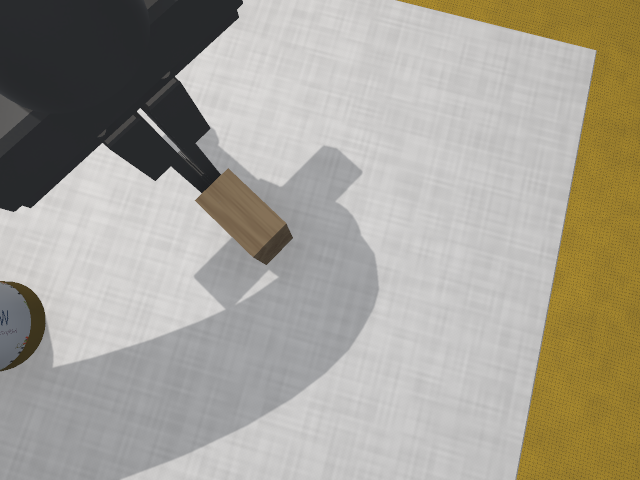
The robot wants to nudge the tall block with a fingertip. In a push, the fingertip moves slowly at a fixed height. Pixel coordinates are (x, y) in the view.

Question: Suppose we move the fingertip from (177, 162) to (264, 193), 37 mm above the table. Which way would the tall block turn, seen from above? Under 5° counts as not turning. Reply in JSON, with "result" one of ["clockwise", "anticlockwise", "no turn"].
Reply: {"result": "clockwise"}
